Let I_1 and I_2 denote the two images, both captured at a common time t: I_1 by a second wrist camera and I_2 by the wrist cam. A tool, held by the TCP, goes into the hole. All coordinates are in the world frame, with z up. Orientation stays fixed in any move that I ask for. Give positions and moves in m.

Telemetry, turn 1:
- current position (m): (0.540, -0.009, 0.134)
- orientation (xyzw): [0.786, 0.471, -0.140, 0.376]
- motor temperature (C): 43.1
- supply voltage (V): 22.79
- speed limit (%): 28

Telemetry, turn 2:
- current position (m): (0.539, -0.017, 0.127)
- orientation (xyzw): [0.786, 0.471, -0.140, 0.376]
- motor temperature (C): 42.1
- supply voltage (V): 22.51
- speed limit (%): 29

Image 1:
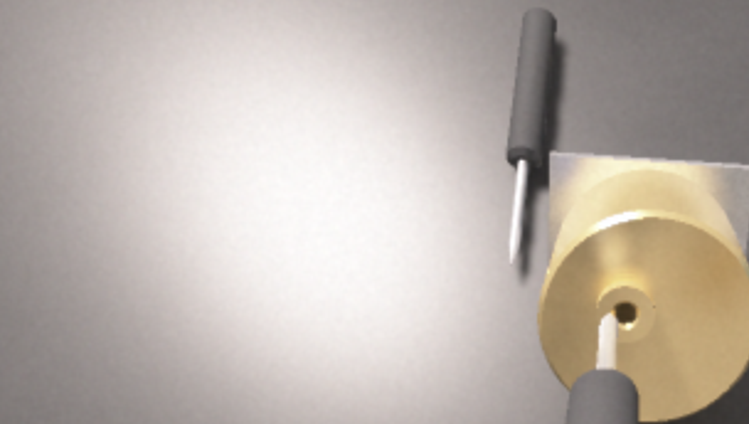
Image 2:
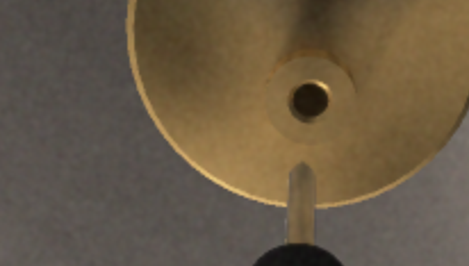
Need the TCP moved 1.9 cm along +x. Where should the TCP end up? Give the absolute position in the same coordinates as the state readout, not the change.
(0.558, -0.017, 0.127)
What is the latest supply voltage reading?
22.51 V
